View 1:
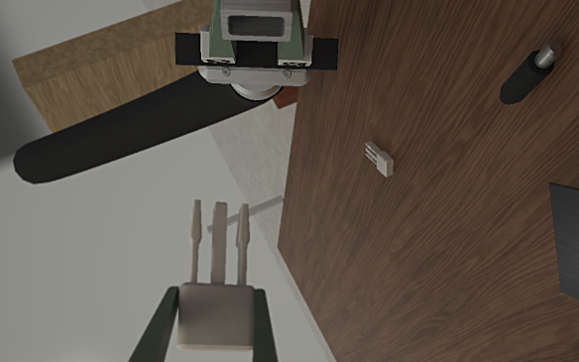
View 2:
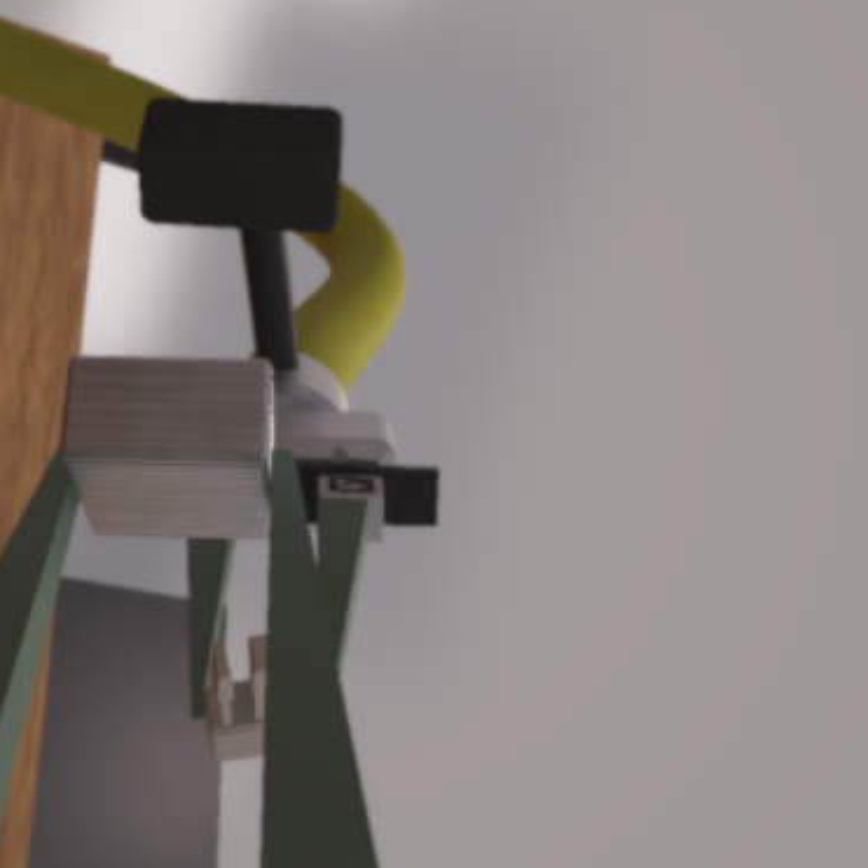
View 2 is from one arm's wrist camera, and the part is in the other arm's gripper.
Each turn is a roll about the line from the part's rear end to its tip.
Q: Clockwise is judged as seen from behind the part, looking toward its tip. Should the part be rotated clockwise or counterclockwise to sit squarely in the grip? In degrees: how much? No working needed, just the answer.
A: Counterclockwise, 11°
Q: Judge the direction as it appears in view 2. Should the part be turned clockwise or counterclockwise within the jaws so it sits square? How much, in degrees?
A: Clockwise, 11°
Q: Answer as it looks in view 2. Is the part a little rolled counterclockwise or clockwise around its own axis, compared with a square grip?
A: Counterclockwise
